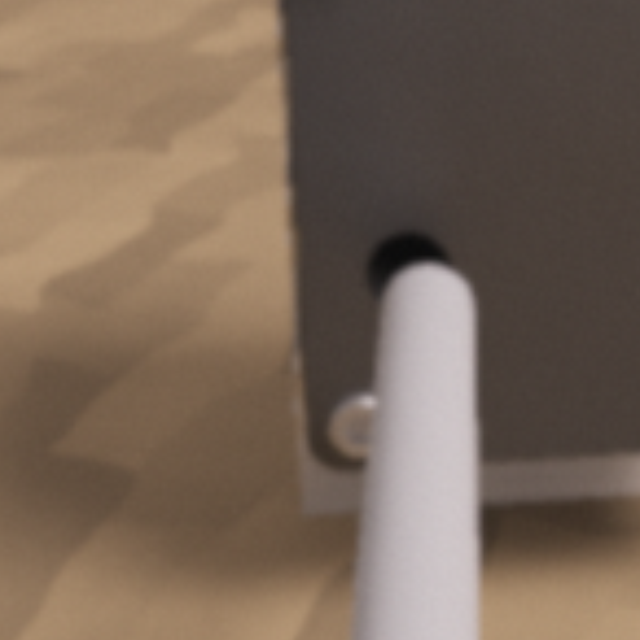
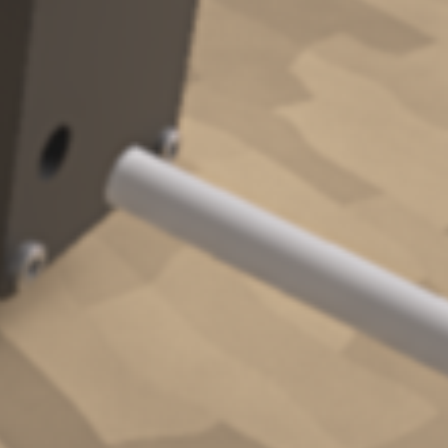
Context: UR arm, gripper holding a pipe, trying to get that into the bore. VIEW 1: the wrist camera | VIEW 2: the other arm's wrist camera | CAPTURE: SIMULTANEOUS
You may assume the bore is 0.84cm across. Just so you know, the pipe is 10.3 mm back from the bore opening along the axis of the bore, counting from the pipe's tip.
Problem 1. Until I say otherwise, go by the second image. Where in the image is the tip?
(124, 177)

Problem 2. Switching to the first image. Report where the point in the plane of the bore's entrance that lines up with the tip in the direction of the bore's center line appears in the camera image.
(418, 272)

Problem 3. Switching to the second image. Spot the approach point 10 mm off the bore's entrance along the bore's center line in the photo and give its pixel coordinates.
(118, 179)

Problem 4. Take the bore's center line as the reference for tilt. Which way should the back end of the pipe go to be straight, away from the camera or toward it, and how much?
Away from the camera, 4.2 degrees.

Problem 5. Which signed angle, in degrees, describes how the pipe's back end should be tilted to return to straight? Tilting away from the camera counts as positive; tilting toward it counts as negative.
+4.2°

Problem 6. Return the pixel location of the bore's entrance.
(54, 152)

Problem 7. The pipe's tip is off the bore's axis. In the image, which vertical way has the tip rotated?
Up

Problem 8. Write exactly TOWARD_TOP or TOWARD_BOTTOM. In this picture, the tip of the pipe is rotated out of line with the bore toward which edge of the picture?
TOWARD_TOP

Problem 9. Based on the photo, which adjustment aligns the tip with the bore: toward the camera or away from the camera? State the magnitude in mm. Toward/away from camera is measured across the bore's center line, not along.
Toward, 0.8 mm

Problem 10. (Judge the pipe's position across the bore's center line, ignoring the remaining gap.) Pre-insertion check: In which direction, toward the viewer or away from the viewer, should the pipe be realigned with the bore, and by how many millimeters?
Toward the viewer, 0.8 mm

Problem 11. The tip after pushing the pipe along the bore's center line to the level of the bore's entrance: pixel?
(58, 150)

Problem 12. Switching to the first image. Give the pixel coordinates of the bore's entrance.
(408, 272)

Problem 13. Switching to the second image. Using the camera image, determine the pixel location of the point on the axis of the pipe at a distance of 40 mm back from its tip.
(387, 309)

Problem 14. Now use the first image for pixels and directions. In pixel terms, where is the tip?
(427, 307)

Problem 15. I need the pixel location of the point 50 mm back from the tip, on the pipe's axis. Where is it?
(417, 567)

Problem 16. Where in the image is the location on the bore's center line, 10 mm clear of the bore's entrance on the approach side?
(417, 307)

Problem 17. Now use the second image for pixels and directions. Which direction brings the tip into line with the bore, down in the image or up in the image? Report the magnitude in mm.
Down, 0.5 mm
